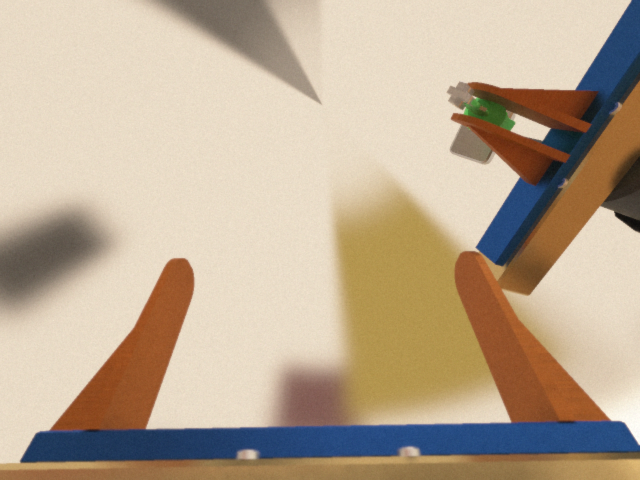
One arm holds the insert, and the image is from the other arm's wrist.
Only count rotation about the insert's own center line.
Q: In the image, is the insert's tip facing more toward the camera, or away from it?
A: toward
